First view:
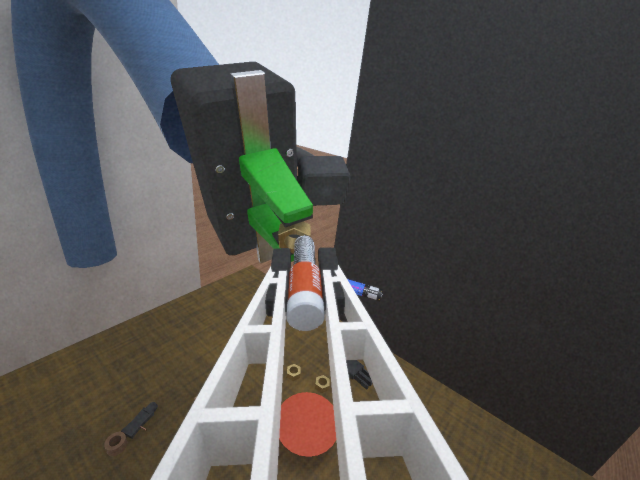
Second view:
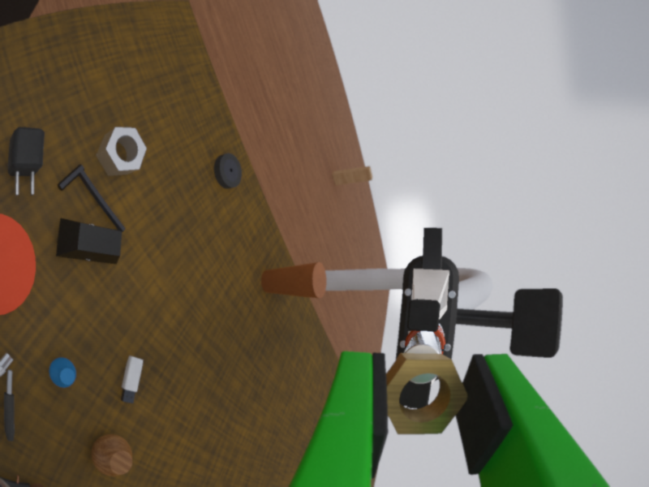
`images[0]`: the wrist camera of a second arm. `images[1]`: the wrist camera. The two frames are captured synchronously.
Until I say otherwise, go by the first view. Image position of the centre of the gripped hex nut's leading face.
(294, 242)
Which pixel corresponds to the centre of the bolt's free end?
(304, 243)
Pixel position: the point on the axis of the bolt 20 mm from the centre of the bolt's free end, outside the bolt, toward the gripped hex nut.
(304, 226)
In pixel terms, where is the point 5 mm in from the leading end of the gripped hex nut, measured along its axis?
(295, 235)
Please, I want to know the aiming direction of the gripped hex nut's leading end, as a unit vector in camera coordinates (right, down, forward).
[0.00, 0.68, -0.73]
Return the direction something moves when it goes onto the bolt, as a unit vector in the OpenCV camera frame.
[0.05, 0.47, -0.88]
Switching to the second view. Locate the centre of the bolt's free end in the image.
(421, 364)
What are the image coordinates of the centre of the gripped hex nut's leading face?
(417, 387)
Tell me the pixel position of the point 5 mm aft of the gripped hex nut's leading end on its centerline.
(421, 393)
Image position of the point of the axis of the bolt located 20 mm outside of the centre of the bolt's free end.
(416, 390)
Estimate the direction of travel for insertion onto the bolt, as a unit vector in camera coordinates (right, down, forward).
[0.35, 0.17, 0.92]
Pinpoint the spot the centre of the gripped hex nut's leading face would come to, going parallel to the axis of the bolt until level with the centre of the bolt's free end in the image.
(417, 384)
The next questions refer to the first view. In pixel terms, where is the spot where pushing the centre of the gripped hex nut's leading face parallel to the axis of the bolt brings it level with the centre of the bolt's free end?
(294, 244)
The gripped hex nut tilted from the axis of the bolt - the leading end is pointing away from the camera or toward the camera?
away
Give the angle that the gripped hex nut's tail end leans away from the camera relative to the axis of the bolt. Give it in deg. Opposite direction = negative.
-14.6
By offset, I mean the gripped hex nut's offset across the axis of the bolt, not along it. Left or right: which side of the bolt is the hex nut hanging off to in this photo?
left
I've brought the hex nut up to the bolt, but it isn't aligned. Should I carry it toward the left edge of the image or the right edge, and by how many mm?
The right edge, 5.0 mm
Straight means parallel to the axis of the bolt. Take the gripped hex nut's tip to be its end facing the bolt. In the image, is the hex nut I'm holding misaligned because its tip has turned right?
No
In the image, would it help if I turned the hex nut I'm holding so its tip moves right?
Yes
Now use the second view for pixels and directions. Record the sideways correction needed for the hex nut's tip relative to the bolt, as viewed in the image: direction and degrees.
Right, 14.3°
